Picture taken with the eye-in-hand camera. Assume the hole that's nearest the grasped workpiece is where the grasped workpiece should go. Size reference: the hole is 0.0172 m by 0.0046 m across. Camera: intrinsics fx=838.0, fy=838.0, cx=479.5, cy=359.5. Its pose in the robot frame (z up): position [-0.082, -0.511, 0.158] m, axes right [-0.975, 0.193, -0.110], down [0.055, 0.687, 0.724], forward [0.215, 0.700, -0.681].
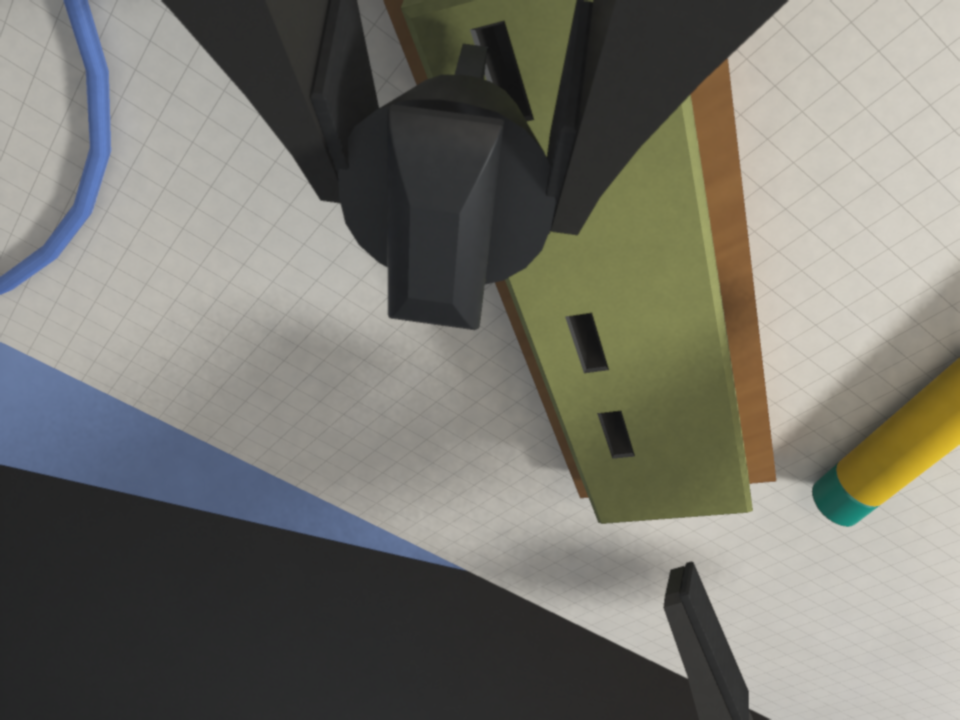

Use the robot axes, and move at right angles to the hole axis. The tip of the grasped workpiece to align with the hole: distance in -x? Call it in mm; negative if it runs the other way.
4.9

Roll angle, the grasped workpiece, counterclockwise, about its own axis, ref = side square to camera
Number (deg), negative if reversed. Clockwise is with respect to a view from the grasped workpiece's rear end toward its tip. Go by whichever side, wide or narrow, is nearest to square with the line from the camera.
8

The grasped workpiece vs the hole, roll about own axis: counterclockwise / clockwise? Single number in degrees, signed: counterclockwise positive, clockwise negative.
-23

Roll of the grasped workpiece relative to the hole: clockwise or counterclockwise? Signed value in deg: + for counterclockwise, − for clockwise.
-23

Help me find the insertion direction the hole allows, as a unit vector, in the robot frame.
[0.00, 0.00, -1.00]

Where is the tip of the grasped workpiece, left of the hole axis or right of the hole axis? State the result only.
left

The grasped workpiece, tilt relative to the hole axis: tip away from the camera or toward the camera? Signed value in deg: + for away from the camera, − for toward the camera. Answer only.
-1

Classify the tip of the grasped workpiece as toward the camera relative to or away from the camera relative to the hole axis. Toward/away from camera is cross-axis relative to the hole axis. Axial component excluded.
away

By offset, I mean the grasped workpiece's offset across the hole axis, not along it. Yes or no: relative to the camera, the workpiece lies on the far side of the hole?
Yes

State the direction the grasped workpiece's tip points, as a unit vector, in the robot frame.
[-0.01, -0.01, -1.00]

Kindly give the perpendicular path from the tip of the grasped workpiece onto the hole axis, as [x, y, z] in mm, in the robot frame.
[-4.9, 0.5, 0.0]
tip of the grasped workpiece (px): (471, 89)
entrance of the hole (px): (503, 76)
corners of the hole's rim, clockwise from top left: (474, 32), (501, 25), (529, 117), (504, 123)
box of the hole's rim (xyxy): [474, 25, 529, 123]
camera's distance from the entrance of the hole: 15.1 cm
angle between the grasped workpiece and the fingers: 60°
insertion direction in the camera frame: [0.11, -0.72, 0.68]
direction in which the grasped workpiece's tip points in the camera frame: [0.11, -0.73, 0.67]
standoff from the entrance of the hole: 4.0 mm
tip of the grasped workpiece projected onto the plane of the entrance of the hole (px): (474, 77)
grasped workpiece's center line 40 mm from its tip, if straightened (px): (437, 238)
